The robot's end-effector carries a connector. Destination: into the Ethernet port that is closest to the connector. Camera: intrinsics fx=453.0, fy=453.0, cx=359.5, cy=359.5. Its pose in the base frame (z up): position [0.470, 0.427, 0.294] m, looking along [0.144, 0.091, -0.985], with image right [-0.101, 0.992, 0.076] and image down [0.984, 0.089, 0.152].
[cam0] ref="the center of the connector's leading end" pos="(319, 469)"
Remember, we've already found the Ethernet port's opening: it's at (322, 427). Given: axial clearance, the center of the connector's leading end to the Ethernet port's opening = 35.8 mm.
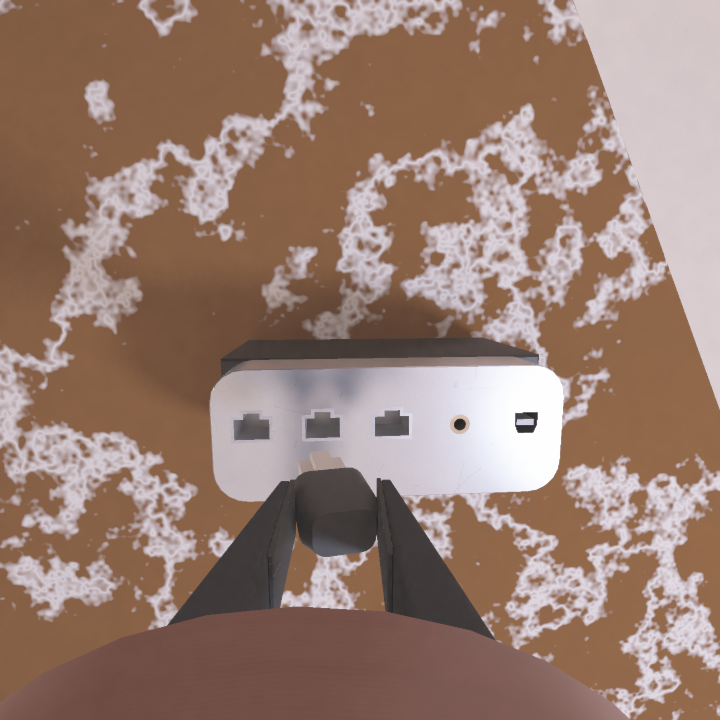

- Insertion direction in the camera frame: [-0.08, -0.15, 0.99]
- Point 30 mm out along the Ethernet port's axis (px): (322, 459)
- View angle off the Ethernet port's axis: 17 deg
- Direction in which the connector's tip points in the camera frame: [-0.24, -0.14, 0.96]
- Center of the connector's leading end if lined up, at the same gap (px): (322, 466)
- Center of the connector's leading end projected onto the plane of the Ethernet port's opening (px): (320, 430)
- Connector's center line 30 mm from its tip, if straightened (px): (317, 525)

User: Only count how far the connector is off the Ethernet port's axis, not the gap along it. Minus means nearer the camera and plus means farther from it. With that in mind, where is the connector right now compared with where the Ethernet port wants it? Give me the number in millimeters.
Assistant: +0.9 mm

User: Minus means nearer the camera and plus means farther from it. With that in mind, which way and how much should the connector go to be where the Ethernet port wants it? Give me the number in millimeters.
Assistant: -0.9 mm

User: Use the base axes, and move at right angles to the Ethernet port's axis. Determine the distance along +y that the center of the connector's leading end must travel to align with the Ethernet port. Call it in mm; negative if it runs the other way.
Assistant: +0.7

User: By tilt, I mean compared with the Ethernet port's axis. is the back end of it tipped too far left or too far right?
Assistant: right

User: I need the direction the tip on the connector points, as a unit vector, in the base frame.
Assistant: [0.03, -0.16, -0.99]

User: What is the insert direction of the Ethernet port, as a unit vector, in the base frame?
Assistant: [0.00, 0.00, -1.00]

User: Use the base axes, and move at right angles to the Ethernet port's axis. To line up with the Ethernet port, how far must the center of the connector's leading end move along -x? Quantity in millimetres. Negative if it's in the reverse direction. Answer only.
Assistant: +0.9

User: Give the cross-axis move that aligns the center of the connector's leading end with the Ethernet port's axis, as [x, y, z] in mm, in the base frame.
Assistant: [-0.9, 0.7, 0.0]
